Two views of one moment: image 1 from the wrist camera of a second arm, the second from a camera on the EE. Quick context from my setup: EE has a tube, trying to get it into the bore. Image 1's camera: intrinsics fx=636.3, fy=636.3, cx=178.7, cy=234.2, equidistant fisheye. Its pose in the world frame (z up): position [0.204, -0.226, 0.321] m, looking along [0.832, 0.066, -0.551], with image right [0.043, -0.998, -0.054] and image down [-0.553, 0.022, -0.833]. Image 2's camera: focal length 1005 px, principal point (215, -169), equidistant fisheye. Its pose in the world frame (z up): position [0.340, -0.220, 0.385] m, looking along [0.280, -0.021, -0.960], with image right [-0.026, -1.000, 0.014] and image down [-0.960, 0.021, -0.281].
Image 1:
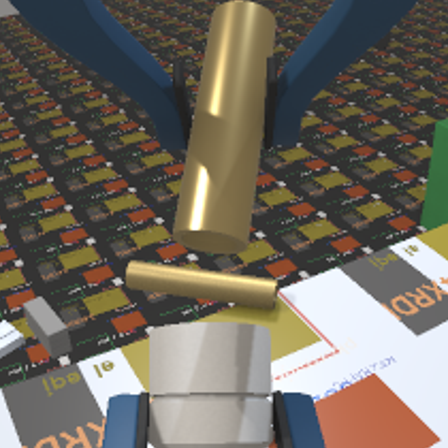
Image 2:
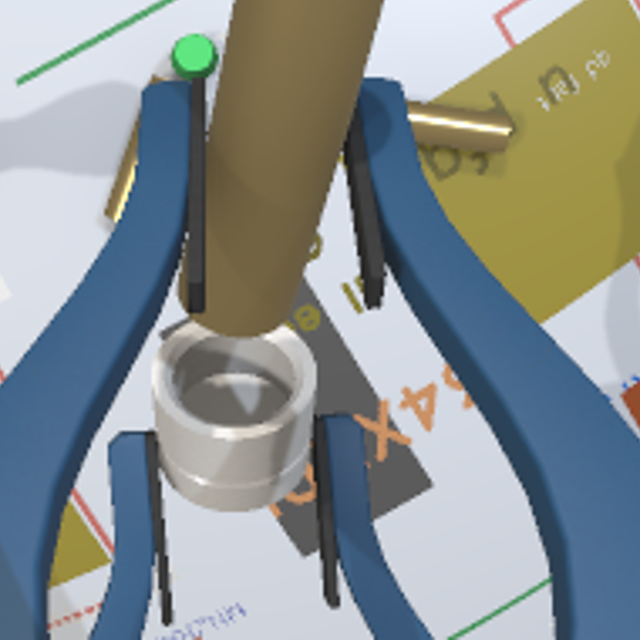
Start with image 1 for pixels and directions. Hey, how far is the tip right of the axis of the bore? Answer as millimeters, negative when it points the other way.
0
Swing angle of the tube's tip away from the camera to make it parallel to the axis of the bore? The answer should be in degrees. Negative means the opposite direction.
0
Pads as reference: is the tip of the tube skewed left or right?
left
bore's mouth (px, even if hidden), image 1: (209, 332)
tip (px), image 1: (209, 242)
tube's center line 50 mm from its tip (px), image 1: (239, 47)
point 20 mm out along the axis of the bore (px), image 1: (208, 239)
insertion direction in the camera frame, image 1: [0.00, 0.95, -0.31]
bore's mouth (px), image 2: (234, 373)
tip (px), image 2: (235, 293)
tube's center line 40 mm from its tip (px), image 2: (293, 61)
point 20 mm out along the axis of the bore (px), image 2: (234, 287)
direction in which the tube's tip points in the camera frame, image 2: [-0.16, 0.92, 0.37]
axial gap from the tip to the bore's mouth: 19 mm
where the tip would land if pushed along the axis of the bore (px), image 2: (235, 375)
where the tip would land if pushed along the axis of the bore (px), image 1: (210, 332)
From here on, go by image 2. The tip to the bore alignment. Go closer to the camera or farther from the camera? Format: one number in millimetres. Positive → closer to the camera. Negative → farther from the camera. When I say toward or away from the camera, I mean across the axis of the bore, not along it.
0
